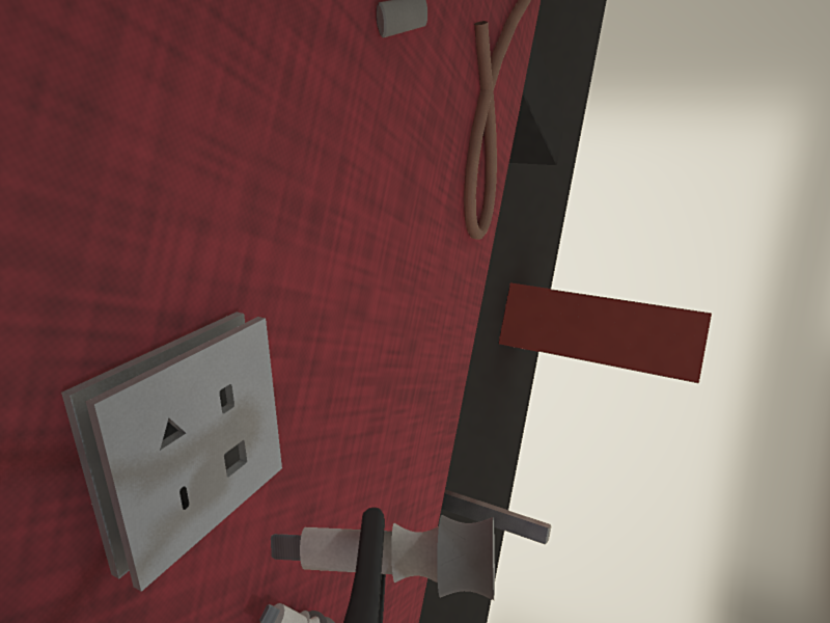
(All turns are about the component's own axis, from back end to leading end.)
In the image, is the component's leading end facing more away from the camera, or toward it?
away

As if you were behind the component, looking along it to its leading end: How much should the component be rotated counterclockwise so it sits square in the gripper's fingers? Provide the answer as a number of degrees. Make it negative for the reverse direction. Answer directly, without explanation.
16

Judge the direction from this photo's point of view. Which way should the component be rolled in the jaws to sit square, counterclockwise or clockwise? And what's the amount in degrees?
16 deg counterclockwise
